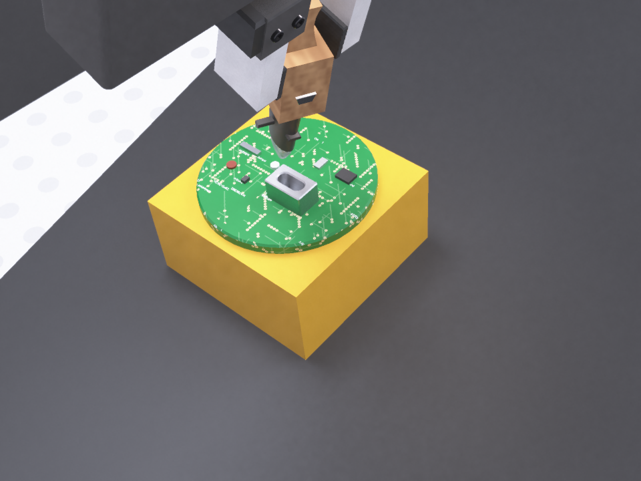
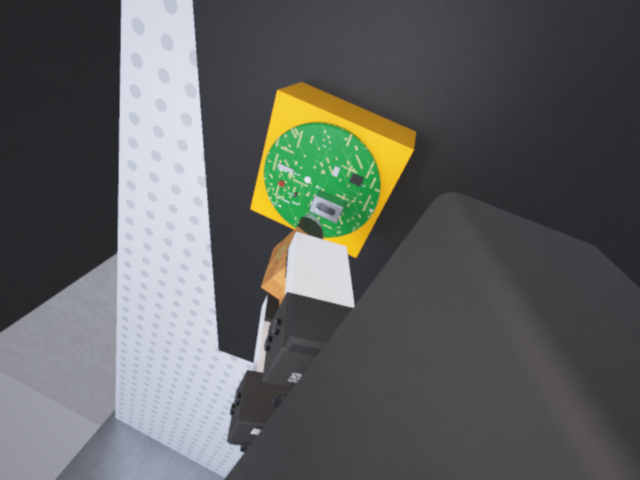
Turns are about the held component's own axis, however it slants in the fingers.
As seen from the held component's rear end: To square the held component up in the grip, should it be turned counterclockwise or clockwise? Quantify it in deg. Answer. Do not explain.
Counterclockwise, 21 deg
